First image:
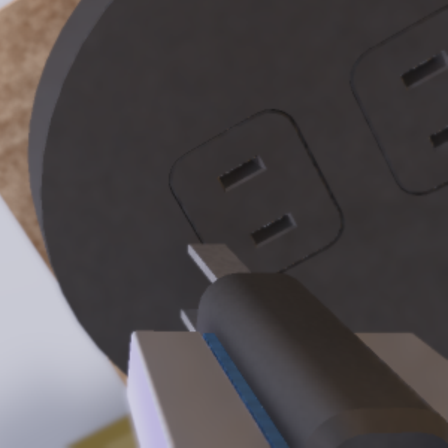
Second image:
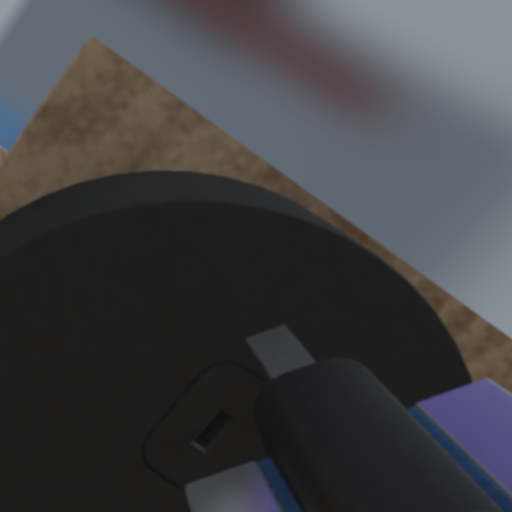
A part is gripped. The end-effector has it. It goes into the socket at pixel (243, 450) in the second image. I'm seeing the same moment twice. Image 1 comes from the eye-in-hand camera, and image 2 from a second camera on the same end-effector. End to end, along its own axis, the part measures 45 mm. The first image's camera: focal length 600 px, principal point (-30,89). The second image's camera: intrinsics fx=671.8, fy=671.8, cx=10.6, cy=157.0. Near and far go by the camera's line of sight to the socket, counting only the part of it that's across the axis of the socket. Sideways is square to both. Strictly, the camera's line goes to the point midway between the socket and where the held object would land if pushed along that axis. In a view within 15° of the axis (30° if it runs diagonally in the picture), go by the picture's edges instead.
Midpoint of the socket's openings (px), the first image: (257,202)
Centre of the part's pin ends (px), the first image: (201,279)
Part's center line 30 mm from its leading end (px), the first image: (296,404)
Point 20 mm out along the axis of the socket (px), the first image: (324,260)
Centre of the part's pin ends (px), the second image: (277,368)
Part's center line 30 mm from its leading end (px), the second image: (377,509)
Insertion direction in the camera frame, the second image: [0.00, -0.21, 0.98]
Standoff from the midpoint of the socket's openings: 2 mm
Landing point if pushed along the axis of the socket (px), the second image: (272,360)
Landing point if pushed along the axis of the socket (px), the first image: (196,272)

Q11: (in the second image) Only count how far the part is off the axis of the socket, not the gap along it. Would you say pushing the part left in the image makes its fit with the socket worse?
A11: No

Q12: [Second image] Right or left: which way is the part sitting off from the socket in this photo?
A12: right

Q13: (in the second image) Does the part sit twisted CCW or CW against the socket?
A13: It sits twisted 32.8° CW.

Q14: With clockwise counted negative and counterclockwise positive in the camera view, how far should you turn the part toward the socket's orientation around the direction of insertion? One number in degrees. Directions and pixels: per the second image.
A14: +32.8°

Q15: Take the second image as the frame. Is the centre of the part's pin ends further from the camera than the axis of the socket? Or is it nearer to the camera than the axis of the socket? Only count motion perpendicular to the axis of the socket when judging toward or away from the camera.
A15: Nearer

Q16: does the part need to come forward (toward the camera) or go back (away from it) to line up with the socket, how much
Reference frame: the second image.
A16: back, 12 mm

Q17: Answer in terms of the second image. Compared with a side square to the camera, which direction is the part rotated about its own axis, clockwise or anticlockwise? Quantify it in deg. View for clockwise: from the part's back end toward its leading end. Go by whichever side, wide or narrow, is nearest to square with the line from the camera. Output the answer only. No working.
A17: Clockwise, 13.8°
